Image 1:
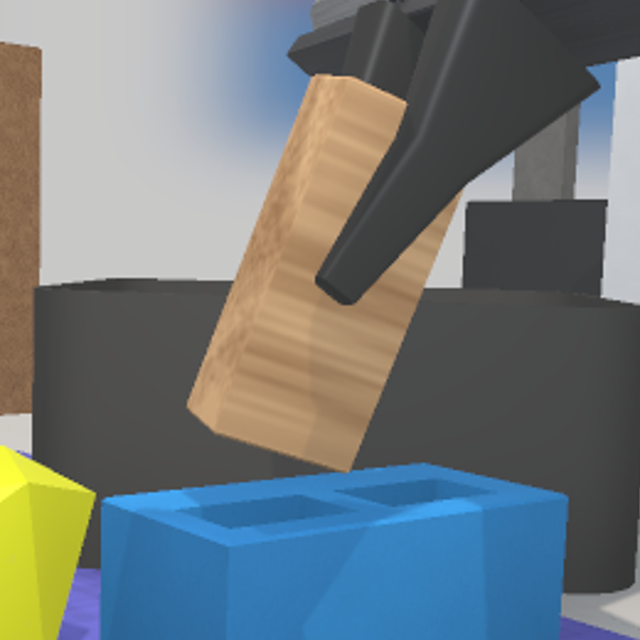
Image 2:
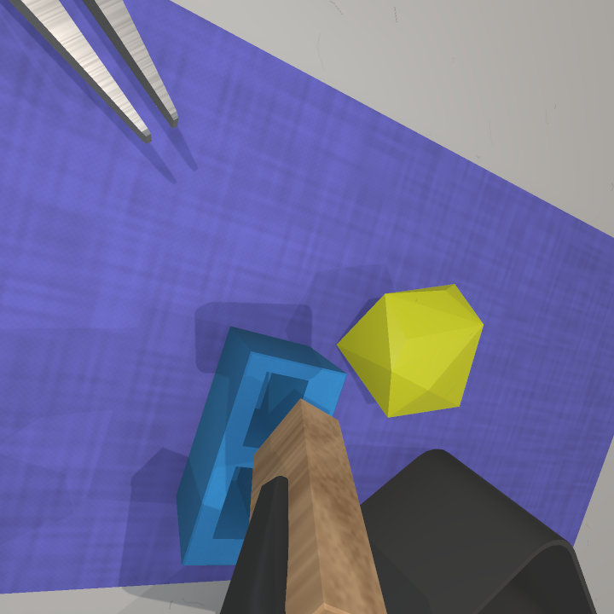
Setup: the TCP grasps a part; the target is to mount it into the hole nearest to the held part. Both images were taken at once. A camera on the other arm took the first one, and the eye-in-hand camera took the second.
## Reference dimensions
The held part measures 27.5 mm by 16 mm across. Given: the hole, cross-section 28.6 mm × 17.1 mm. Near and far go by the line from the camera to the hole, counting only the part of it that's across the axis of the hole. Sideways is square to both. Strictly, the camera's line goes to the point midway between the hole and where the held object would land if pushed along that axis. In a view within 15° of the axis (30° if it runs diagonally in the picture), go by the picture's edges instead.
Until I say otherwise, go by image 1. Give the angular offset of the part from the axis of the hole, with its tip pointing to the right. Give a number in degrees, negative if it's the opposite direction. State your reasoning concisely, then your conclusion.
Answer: Tip at [265, 442]
50 mm back along its center line: [369, 179]
If it were straight, that would be at [275, 160]
The difference has a component of 94.7 px to the right
At about 5.72 px/mm, that's 94.7 / 5.72 = 16.6 mm
Its back end leans asin(16.6 / 50) = 19° that way, so its tip points to the left
Final answer: -19
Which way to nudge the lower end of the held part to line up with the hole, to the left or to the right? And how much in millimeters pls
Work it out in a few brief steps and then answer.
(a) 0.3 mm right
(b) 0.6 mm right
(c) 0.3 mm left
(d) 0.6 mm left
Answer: Tip at [265, 442], hole at [267, 510]
Gap along the axis ≈ 11.5 mm
Pushed straight in, it lands at [263, 504]
Its miss has a component of 3.6 px to the left
Scale that way ≈ 5.56 px/mm
Offset = 3.6 / 5.56 = 0.6 mm
Final answer: b
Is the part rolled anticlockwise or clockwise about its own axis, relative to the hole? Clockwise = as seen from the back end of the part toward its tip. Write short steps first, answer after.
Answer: Across its tip, its midline runs from [201, 422] to [327, 461]
Matched to the hole, that would run from [209, 428] to [318, 455]
So it's rolled about 15° clockwise
Final answer: Clockwise
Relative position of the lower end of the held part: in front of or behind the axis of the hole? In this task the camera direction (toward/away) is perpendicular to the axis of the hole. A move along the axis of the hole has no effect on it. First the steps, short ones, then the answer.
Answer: Image 1: tip at [265, 442], hole at [267, 510]
Image 2: tip at [295, 436], hole at [276, 412]
Let g be the gap along the axis, d the offset away from image 1's camera, and s the offset to the right in image 1
s ≈ -0.6 mm
In image 1 it looks 12.3 mm out along the axis: 0.98 g + 0.21 d = 12.3
In image 2 it looks 10.4 mm out along the axis: 0.51 g + 0.86 d + 0.05 s = 10.4
Solving: g = 11.4 mm, d = 5.4 mm
Final answer: Behind
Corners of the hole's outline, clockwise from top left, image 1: [173, 509], [299, 494], [359, 511], [229, 528]
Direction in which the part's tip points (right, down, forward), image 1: [-0.36, 0.92, 0.14]
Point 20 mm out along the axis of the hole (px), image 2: [294, 439]
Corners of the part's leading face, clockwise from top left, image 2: [300, 399], [336, 419], [291, 471], [256, 453]
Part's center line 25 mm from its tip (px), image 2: [300, 495]
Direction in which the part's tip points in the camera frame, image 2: [-0.08, -0.35, 0.93]
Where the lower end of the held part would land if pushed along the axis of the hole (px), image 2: [285, 421]
